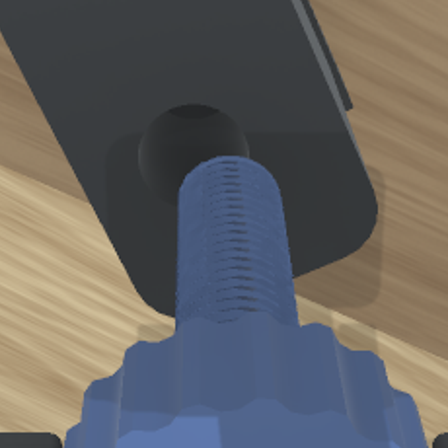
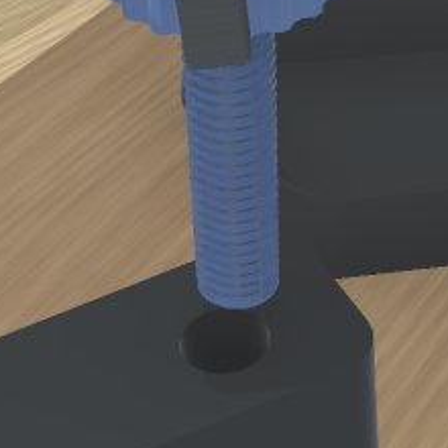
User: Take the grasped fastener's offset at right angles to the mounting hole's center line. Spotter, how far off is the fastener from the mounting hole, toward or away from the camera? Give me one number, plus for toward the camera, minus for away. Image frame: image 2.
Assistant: -5 mm
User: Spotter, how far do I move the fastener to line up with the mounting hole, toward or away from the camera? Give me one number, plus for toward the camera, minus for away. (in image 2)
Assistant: +5 mm
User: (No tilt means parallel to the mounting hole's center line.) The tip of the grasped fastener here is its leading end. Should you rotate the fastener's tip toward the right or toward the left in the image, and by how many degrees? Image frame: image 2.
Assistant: Toward the right, 4°
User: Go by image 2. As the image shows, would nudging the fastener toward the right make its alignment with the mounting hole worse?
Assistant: Yes
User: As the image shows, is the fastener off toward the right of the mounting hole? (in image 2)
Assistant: Yes
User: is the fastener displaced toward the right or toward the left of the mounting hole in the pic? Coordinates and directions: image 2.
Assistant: toward the right
